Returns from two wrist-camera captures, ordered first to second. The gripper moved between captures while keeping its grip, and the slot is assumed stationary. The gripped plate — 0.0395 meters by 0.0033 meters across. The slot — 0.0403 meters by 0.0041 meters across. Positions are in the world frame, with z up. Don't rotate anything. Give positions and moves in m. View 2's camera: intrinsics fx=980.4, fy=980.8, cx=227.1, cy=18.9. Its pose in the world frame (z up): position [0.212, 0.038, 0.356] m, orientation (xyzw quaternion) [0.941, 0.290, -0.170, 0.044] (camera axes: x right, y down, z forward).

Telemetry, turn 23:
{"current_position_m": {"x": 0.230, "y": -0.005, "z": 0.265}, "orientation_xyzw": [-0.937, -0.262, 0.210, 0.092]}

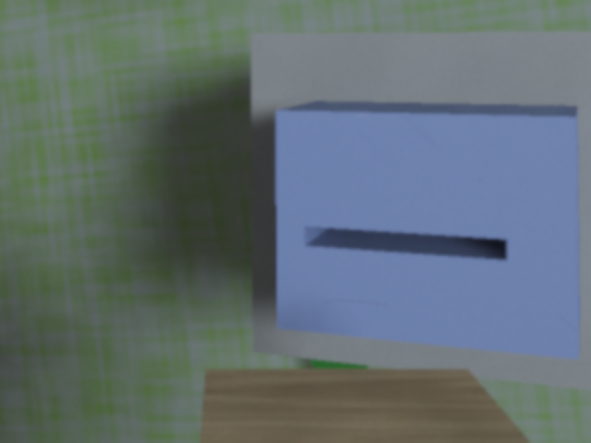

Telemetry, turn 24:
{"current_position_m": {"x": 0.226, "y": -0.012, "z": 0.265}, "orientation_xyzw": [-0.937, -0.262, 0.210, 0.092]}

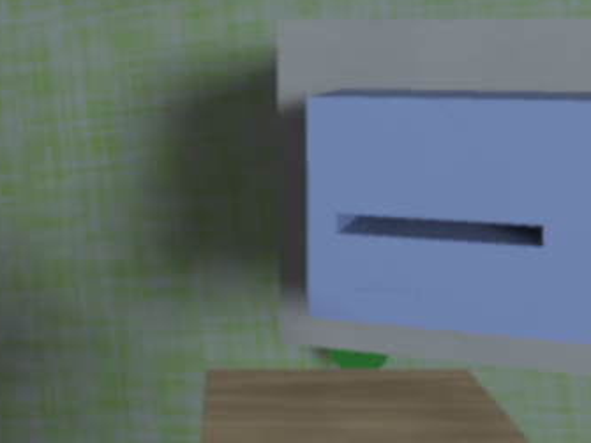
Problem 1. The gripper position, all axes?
{"x": 0.226, "y": -0.012, "z": 0.265}

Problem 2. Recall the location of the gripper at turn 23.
{"x": 0.230, "y": -0.005, "z": 0.265}

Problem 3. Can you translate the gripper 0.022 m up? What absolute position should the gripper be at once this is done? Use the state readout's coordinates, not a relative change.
{"x": 0.226, "y": -0.012, "z": 0.287}
